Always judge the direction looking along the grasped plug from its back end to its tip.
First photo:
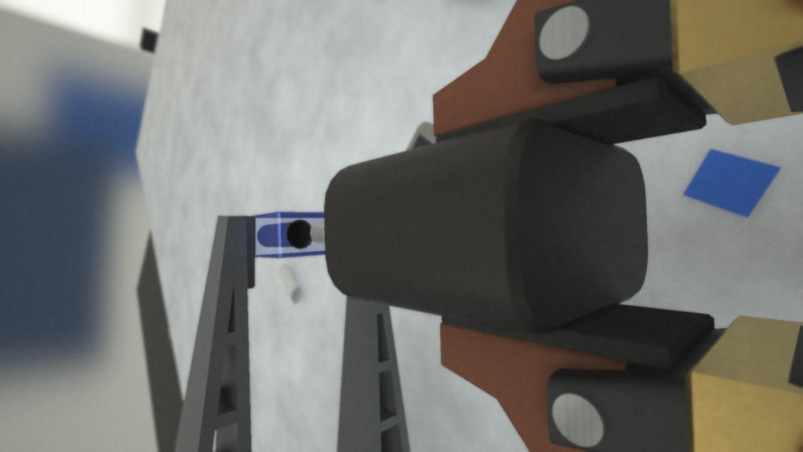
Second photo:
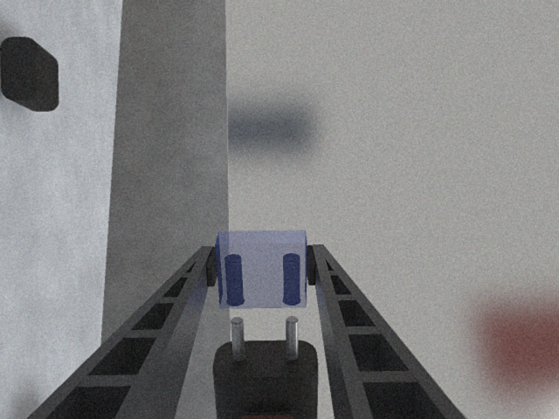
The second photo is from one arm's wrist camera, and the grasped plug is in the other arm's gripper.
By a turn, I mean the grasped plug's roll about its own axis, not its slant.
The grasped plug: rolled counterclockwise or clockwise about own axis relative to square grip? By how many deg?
0 deg
